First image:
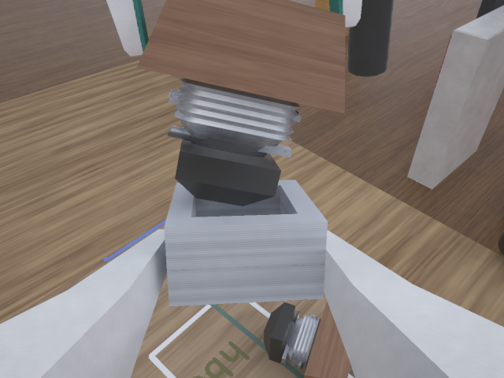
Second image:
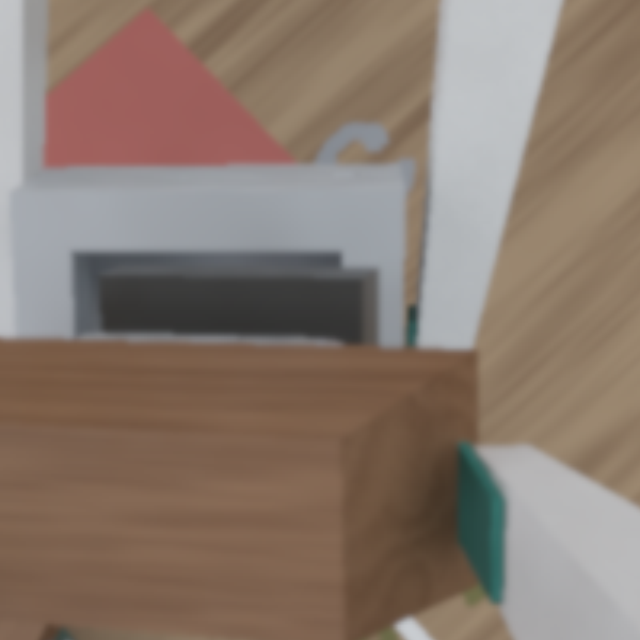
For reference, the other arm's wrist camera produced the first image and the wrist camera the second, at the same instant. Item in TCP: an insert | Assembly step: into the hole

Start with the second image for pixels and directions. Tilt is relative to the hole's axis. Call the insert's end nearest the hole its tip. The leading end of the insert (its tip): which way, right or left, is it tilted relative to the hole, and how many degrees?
Right, 12.6°
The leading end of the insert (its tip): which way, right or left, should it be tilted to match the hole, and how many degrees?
Left, 12.6°
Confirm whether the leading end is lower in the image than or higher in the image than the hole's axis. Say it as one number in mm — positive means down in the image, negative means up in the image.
-0.7
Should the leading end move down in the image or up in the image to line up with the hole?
Down
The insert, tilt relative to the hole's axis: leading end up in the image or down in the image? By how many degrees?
1.5 deg down
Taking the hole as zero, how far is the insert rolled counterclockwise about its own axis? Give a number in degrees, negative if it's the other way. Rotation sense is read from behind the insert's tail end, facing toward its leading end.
1.2
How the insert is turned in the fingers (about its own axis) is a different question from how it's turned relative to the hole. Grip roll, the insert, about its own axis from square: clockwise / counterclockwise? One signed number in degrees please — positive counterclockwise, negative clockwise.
0.7
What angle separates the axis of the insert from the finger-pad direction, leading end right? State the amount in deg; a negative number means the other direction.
20.0
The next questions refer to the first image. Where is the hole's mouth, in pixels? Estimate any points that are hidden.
[241, 199]
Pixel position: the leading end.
[218, 194]
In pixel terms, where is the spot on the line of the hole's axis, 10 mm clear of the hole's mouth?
[240, 168]
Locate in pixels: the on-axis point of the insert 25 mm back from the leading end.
[235, 116]
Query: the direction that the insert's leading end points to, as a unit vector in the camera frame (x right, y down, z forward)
[-0.22, 0.93, 0.29]
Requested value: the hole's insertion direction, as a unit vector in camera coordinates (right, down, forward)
[0.00, 0.96, 0.29]
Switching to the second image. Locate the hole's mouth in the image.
[207, 383]
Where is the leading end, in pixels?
[269, 382]
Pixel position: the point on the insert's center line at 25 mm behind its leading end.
[200, 434]
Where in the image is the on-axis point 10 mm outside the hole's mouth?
[199, 405]
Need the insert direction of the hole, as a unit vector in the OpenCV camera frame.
[0.11, -0.23, 0.97]
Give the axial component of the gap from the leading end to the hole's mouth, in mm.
1.9
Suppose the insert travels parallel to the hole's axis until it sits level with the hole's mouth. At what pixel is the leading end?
[270, 378]
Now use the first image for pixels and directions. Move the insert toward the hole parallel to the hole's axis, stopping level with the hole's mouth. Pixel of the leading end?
[218, 200]
